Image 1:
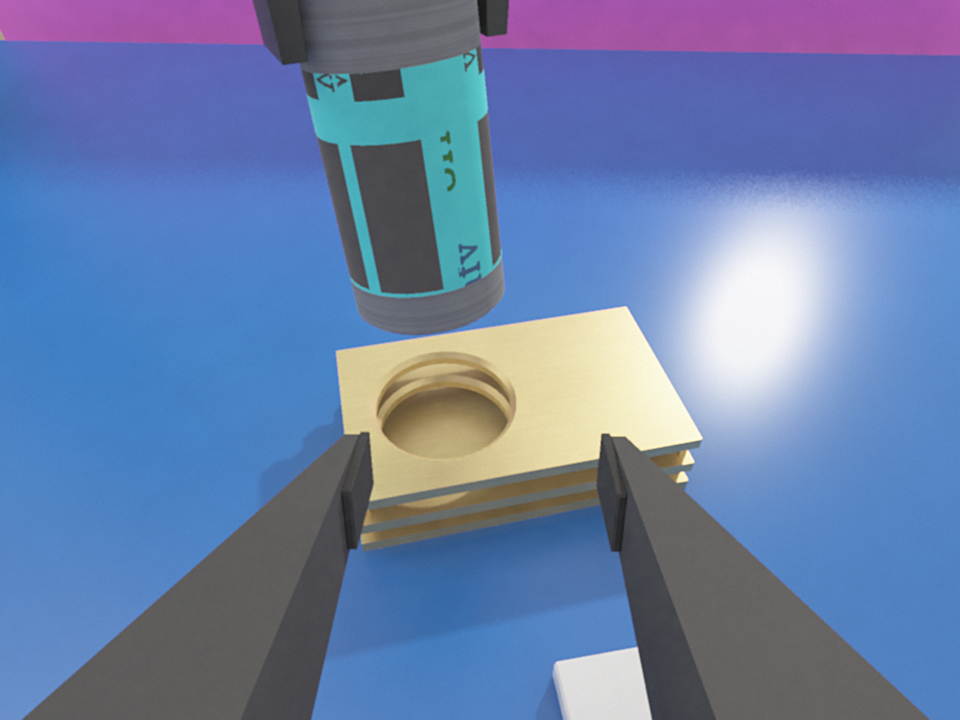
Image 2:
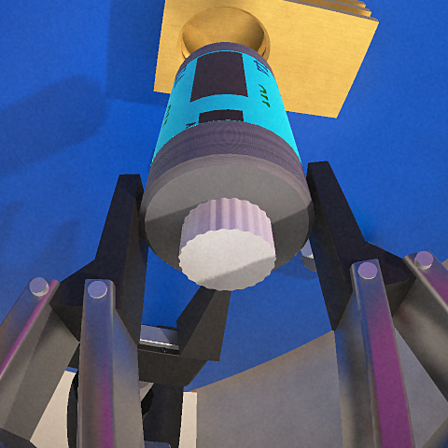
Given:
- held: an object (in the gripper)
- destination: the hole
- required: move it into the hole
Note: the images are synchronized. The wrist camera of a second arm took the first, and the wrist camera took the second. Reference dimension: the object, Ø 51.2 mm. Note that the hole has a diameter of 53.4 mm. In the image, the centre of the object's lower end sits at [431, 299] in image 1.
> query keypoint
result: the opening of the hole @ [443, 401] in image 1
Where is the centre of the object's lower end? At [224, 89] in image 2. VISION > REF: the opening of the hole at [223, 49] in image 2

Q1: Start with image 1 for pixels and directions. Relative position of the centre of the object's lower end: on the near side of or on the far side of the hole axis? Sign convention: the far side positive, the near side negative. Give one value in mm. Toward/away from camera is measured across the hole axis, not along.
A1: +4.4

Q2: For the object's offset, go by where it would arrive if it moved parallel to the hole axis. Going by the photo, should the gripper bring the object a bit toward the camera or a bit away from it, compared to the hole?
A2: A bit toward the camera, 4.4 mm.

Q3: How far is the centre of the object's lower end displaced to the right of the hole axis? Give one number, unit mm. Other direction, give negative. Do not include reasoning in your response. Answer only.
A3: -1.7

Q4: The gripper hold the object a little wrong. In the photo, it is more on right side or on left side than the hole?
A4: Left side

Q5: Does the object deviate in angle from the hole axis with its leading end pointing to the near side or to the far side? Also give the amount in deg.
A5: 11° to the near side
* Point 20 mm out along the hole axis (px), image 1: [441, 365]
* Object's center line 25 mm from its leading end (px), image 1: [420, 232]
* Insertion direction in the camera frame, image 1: [0.00, 0.71, 0.70]
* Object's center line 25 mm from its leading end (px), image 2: [225, 112]
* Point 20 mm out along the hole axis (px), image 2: [224, 67]
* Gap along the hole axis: 48.0 mm
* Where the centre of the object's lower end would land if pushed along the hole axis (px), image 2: [223, 42]
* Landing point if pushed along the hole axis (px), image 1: [438, 393]
